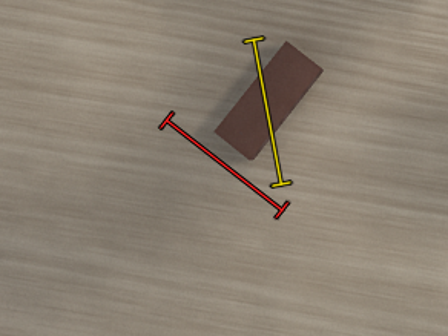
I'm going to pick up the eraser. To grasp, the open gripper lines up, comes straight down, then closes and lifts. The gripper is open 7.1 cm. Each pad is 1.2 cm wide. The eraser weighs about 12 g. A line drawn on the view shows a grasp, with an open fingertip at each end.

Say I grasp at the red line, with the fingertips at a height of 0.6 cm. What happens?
The fingers miss it, and close on air.
